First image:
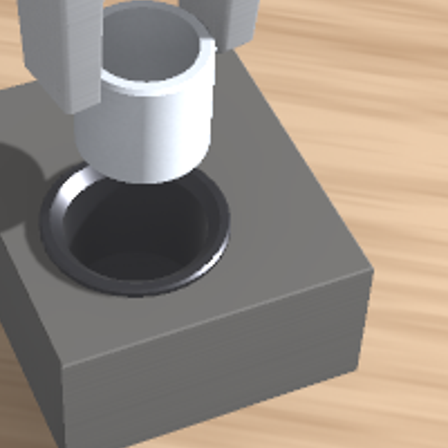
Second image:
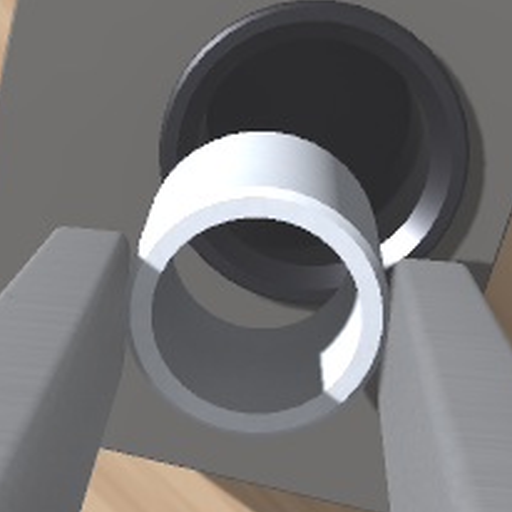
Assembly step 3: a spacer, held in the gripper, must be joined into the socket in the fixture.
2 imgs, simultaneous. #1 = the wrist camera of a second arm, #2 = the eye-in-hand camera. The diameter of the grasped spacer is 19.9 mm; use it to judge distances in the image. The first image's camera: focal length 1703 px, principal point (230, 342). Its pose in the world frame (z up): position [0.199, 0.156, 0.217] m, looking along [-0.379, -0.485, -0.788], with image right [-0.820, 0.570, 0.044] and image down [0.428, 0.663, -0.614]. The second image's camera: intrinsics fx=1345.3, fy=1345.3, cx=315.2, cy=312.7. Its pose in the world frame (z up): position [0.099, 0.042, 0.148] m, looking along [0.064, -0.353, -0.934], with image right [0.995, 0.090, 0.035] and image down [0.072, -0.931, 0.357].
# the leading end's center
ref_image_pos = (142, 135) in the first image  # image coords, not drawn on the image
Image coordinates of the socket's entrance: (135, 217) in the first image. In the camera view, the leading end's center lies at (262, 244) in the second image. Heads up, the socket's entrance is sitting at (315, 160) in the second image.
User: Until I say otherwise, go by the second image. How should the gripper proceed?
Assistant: Shift the spacer 5 mm right and 4 mm towards the camera. Then guide it straight in.
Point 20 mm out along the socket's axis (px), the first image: (135, 122)
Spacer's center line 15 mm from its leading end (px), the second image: (257, 305)
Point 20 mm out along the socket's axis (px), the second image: (323, 223)
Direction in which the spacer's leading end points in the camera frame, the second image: [-0.01, -0.36, 0.93]
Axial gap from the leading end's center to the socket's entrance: 11 mm
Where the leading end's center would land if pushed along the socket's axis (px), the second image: (262, 209)
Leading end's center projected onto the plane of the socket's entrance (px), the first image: (142, 184)
